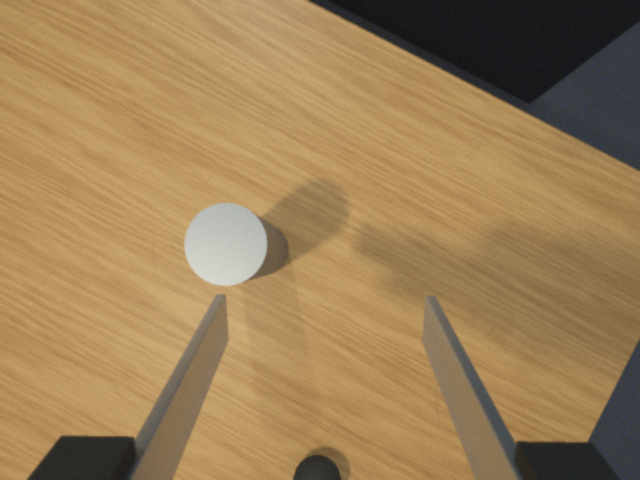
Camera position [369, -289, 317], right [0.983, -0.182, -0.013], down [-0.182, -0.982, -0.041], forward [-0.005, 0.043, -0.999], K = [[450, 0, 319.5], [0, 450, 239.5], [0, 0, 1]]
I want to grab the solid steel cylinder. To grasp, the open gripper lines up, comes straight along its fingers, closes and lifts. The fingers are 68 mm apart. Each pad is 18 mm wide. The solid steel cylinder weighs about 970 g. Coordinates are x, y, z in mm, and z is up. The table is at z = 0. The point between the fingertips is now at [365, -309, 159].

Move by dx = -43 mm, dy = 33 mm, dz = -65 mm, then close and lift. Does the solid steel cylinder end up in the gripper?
Yes

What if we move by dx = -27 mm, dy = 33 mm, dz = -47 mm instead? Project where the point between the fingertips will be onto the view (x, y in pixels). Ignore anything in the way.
[253, 243]

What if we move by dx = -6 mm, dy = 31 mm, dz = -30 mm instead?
[297, 238]
